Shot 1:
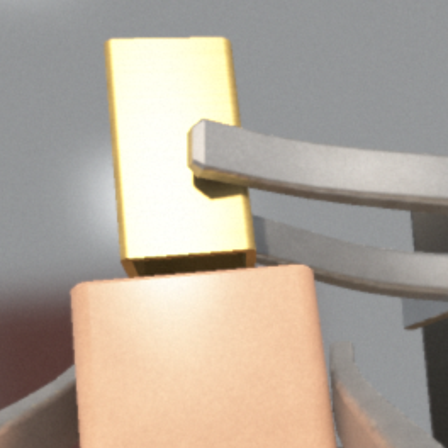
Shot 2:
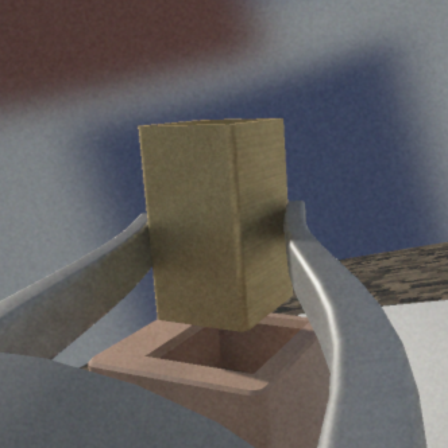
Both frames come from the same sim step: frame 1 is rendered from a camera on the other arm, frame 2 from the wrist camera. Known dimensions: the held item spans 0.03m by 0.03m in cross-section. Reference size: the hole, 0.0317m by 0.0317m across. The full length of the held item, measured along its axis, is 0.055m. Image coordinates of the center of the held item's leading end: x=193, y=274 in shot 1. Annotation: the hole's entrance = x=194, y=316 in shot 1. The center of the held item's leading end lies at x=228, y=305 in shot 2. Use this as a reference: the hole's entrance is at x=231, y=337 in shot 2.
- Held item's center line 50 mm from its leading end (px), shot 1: x=175, y=92
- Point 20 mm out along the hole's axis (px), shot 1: x=186, y=238
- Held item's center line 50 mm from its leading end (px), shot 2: x=215, y=138
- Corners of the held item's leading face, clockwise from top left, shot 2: x=154, y=319, x=214, y=284, x=295, y=293, x=246, y=332
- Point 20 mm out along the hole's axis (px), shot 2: x=226, y=274
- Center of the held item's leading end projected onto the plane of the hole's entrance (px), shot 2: x=230, y=338
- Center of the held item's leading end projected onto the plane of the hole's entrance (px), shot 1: x=197, y=316
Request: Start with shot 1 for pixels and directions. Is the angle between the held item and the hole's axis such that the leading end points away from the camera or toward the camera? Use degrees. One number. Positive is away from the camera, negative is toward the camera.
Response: 0
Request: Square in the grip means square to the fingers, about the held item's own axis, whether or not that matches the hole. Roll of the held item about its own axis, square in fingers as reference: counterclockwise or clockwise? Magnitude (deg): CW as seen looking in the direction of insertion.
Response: Clockwise, 24 degrees
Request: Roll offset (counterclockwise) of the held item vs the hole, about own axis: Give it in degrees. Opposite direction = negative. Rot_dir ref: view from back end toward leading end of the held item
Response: 0
